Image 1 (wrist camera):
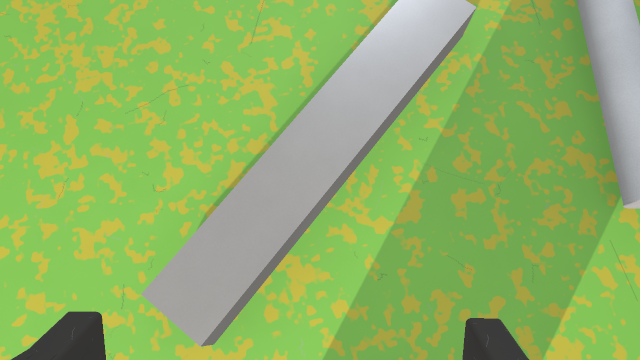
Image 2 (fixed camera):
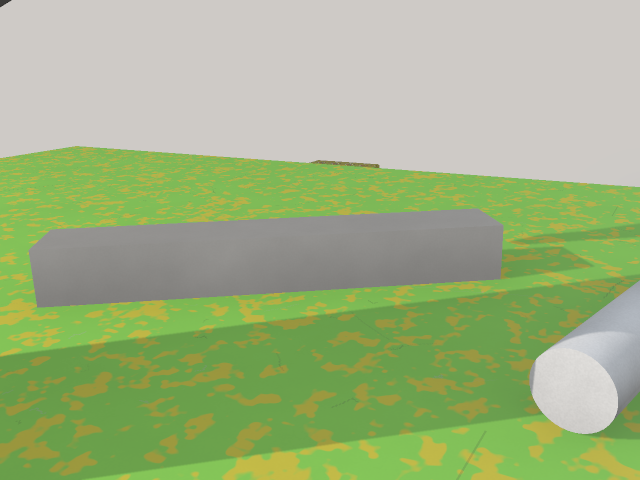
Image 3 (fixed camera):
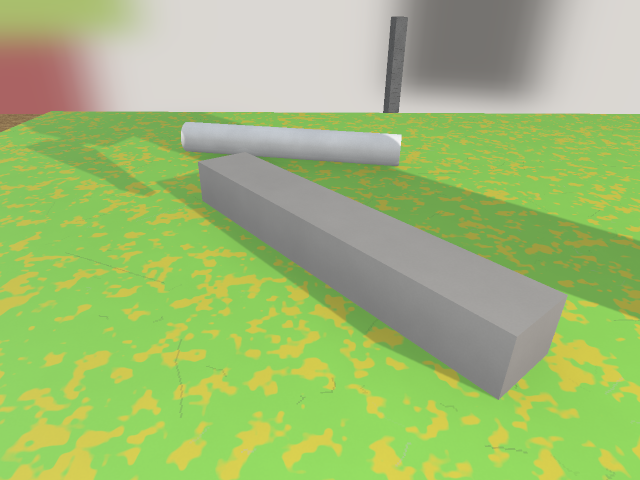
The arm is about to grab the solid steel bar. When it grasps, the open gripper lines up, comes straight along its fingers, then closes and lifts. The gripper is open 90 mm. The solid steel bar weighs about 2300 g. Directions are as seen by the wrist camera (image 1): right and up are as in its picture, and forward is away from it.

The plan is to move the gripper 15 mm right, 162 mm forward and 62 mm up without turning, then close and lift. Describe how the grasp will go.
It slips out of the fingers as they lift.

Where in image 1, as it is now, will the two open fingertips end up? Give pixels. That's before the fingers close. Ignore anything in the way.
[254, 143] and [406, 145]

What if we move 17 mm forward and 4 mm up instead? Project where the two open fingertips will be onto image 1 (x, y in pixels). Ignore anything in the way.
[132, 305] and [444, 310]

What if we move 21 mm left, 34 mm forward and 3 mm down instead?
[86, 312] and [365, 317]
